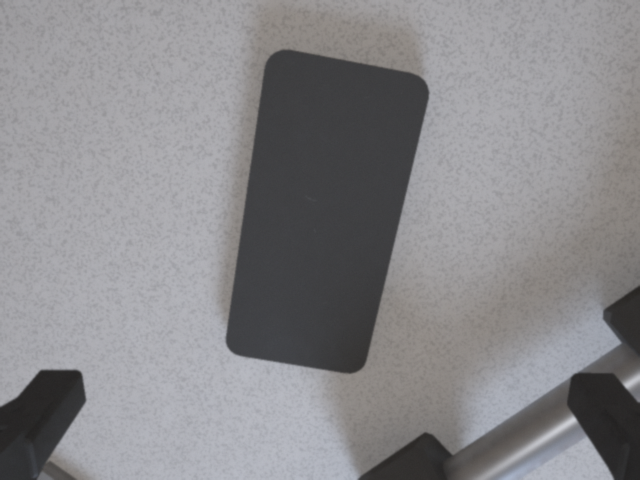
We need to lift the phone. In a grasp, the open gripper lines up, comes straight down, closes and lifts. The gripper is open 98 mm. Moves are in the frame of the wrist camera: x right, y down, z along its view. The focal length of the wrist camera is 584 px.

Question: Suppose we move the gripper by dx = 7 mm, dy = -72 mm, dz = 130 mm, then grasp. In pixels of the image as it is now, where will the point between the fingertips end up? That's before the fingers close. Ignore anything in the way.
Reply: (338, 141)

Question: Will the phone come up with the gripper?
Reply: Yes.

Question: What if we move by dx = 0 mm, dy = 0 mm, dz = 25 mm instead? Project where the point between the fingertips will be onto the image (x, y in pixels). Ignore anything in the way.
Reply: (324, 361)

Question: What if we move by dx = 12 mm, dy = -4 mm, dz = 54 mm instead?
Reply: (365, 328)

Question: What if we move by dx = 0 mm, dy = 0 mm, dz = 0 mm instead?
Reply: (325, 387)

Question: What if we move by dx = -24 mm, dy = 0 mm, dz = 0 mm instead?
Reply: (209, 387)

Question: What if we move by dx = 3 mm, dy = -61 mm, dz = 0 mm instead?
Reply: (338, 89)

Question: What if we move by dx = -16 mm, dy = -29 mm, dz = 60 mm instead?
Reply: (269, 244)

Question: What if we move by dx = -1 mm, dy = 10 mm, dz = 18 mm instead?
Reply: (321, 410)

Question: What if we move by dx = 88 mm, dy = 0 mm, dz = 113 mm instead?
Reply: (543, 315)
